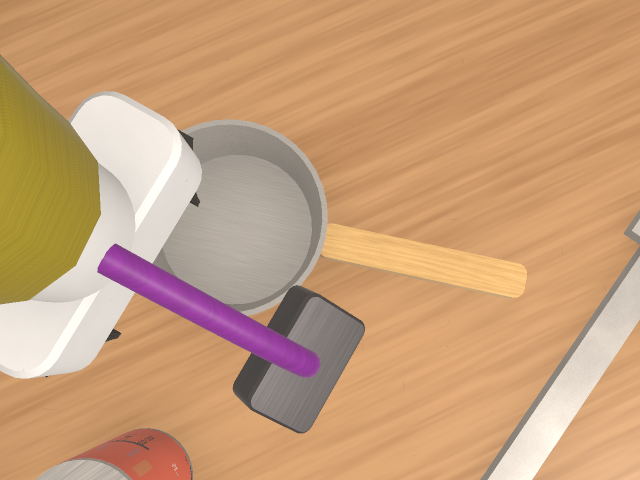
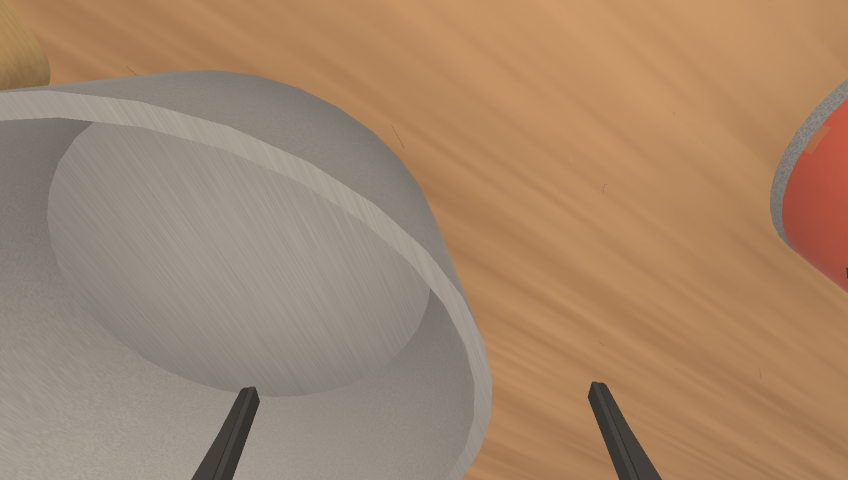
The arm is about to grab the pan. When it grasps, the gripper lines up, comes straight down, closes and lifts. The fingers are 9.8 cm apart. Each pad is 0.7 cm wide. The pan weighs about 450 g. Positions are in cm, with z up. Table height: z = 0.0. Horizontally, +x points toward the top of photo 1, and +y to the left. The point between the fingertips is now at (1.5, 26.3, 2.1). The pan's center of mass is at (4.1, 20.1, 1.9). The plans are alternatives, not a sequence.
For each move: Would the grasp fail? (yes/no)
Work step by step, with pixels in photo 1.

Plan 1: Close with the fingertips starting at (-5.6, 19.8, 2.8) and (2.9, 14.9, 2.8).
Open fingertips: (249, 373) and (324, 243)
Their height above the table: 2.8 cm
Way in: a finger hits the pan at (320, 235).
Answer: yes

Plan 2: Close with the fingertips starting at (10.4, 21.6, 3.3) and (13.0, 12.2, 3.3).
Open fingertips: (224, 133) and (364, 95)
Their height above the table: 3.3 cm
Way in: a finger hits the pan at (220, 126).
Answer: yes
